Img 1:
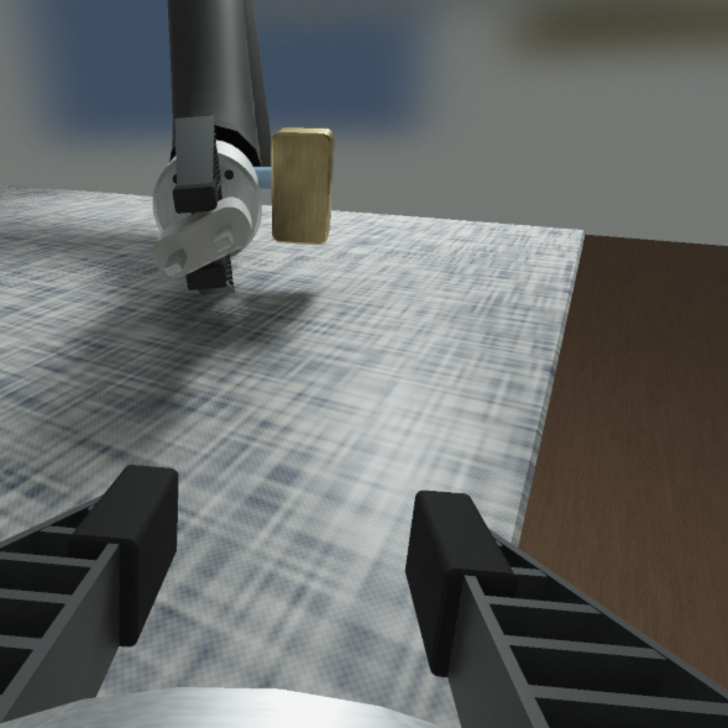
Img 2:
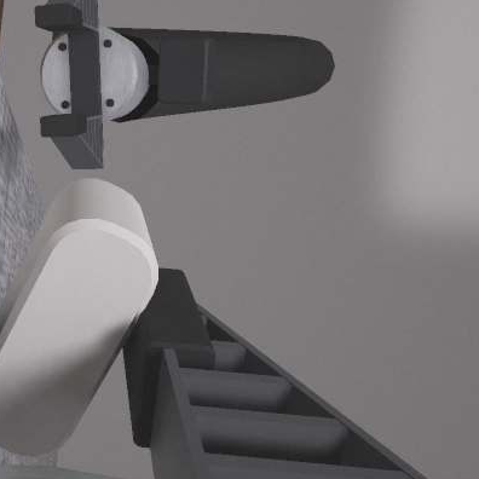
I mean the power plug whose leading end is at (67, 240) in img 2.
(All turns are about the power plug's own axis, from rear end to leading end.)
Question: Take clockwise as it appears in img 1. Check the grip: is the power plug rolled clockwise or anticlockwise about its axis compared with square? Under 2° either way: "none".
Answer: anticlockwise
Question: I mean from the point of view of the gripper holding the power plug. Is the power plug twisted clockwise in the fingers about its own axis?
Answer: yes
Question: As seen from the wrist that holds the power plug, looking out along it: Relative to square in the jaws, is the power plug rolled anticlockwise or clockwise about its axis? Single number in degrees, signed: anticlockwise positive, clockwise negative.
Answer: -21
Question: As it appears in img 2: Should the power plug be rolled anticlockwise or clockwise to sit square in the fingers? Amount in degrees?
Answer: 21° anticlockwise
